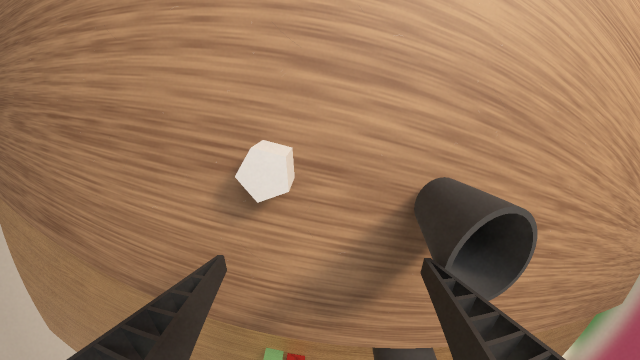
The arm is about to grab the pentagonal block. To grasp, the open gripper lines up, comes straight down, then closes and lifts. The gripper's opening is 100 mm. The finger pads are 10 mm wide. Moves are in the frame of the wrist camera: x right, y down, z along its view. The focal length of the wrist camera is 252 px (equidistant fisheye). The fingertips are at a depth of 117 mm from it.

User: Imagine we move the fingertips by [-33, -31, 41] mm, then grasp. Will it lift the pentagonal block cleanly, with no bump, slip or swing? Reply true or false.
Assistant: false

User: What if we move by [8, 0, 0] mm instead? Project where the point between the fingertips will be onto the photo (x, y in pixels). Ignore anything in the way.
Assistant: [339, 268]

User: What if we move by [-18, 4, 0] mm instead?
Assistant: [286, 275]

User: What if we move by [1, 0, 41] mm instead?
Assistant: [325, 247]

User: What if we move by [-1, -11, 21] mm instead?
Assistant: [320, 236]
